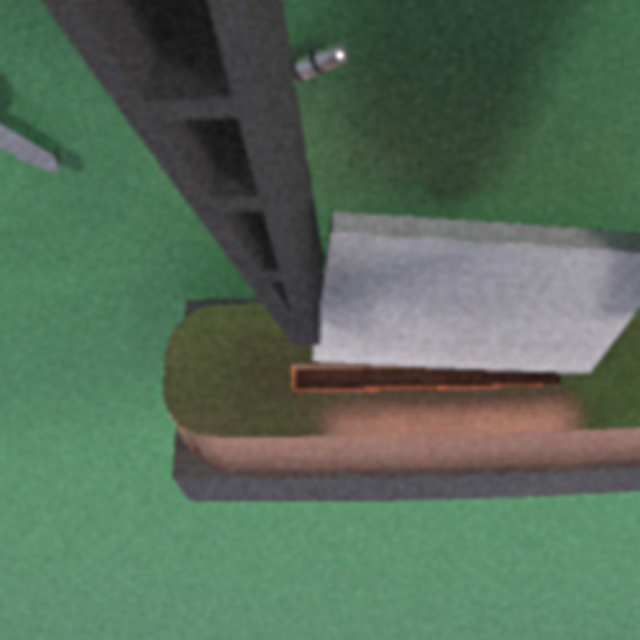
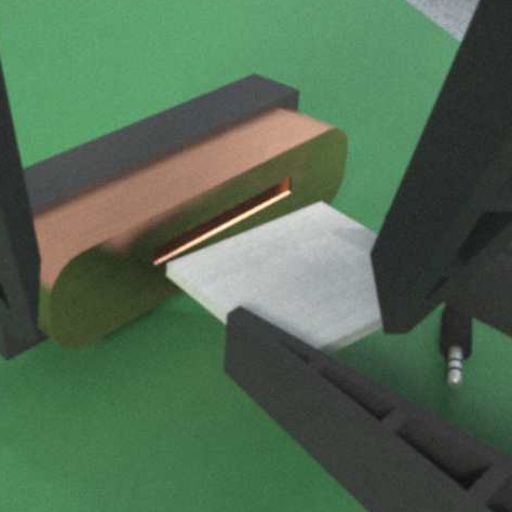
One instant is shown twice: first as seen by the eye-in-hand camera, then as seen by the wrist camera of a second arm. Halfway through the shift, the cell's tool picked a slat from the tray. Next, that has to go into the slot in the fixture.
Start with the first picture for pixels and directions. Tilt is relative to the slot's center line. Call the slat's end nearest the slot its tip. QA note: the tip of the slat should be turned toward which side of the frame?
Right
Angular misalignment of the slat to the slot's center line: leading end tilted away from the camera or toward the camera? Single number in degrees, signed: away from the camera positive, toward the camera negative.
-1
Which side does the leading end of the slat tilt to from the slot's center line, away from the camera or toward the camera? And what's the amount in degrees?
1° toward
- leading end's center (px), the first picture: (454, 359)
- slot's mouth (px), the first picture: (428, 376)
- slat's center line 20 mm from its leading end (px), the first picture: (476, 310)
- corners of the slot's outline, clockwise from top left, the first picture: (294, 367), (559, 362), (561, 382), (294, 388)
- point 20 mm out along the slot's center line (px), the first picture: (432, 332)
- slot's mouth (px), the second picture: (227, 218)
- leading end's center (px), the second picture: (246, 236)
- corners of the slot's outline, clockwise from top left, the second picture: (155, 248), (290, 178), (289, 191), (156, 262)
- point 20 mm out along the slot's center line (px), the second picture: (282, 248)
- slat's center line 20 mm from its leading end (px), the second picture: (299, 272)
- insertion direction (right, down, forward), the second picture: [-0.64, -0.42, 0.64]
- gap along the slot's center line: 1.14 cm
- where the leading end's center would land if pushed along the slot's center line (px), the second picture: (215, 219)
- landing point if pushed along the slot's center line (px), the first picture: (451, 382)
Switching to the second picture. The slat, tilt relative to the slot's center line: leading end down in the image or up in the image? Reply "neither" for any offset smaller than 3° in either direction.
up
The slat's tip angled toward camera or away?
away
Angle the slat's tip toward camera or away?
toward
